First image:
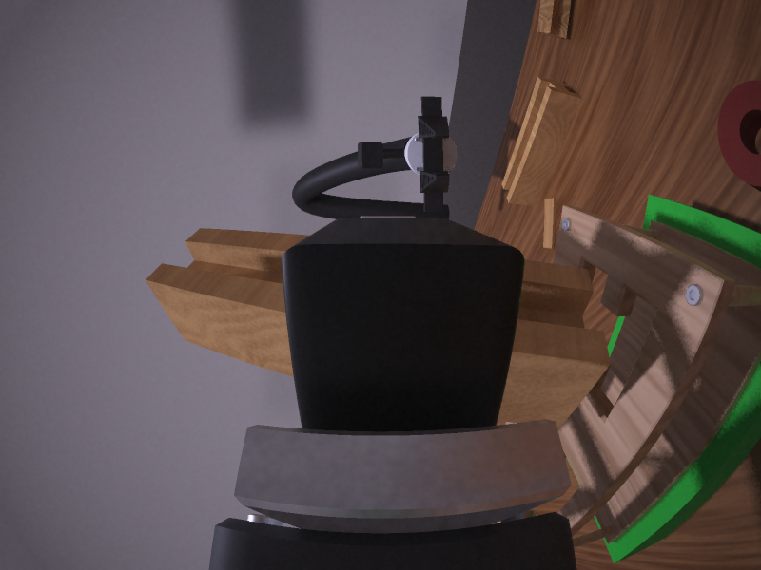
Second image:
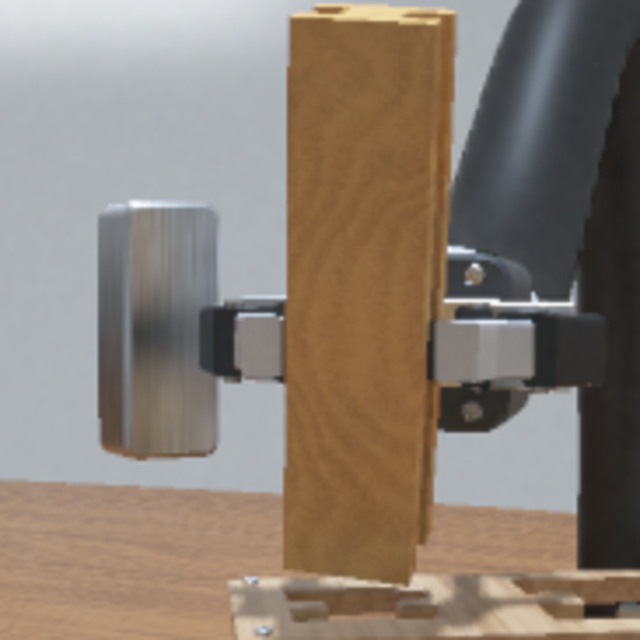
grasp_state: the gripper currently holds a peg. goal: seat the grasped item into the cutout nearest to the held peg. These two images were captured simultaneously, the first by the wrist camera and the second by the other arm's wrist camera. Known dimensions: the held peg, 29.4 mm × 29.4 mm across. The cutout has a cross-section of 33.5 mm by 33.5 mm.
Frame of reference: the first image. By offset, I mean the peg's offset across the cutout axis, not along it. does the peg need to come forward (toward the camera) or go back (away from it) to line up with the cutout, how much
back, 5 mm
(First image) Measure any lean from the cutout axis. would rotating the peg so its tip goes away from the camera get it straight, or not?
yes
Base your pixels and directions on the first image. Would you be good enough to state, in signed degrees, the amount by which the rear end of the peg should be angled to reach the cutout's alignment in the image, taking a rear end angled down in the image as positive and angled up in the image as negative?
+9.5°
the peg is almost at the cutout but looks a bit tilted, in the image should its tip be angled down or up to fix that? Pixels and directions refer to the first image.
its tip should be angled up.
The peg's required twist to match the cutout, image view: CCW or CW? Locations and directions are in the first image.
CCW
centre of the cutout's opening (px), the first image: (596, 335)
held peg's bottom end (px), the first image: (576, 350)
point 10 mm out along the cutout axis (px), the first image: (569, 337)
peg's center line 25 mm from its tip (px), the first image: (484, 337)
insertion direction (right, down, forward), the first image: [1.00, 0.02, 0.01]
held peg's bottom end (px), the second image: (359, 549)
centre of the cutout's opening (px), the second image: (363, 603)
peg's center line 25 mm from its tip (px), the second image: (362, 451)
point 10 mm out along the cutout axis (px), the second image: (362, 560)
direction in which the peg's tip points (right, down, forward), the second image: [0.00, 0.85, 0.52]
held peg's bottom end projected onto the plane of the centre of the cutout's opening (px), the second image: (359, 597)
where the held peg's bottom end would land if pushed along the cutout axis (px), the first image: (609, 347)
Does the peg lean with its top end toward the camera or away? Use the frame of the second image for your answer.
toward
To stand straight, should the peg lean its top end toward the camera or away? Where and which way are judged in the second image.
away
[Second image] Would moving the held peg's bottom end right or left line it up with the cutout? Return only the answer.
right
